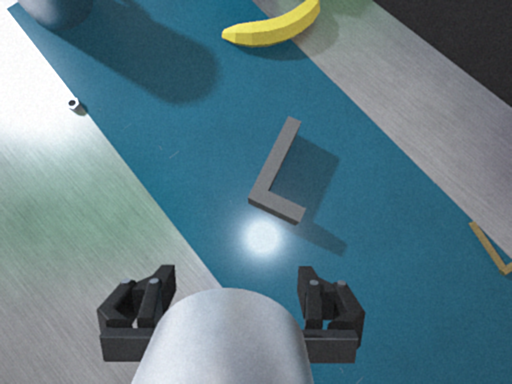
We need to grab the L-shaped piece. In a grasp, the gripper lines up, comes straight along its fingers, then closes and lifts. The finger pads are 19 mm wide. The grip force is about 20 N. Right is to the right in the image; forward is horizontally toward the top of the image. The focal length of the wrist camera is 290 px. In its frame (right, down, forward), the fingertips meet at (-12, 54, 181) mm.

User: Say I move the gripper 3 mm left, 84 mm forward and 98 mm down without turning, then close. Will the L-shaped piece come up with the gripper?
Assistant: No

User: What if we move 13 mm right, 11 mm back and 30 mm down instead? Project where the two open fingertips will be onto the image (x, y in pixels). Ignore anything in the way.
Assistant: (203, 291) and (309, 292)

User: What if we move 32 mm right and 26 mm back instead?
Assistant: (226, 323) and (352, 324)

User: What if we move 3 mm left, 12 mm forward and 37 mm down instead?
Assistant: (185, 258) and (285, 259)

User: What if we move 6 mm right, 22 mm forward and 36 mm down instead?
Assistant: (197, 244) and (296, 245)
